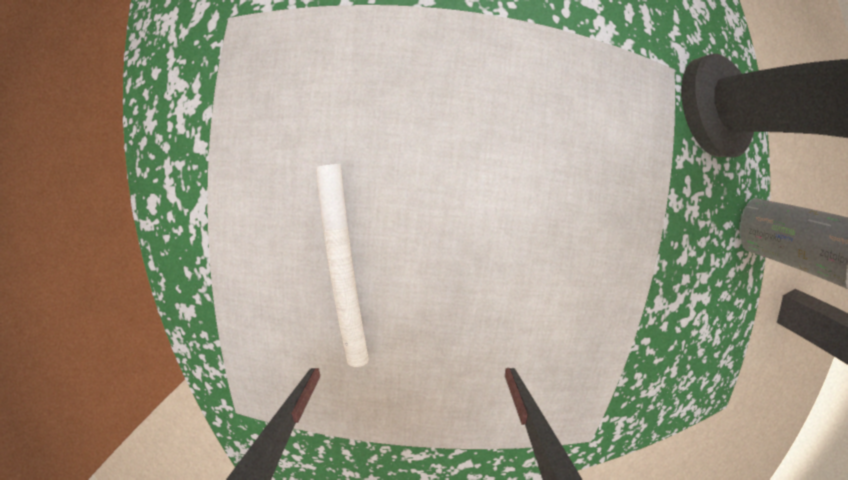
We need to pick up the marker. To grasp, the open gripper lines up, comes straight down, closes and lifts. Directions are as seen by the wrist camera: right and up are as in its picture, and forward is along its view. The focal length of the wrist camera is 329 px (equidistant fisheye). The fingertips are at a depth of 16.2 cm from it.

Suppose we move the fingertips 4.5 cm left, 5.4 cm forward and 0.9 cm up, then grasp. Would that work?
No

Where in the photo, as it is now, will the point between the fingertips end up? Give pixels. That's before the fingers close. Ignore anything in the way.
(348, 330)

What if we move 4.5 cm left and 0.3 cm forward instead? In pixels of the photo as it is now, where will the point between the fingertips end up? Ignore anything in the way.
(329, 369)

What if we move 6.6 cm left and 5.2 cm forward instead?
(319, 341)

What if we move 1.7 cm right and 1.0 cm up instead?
(443, 357)

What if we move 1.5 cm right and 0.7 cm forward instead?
(440, 370)
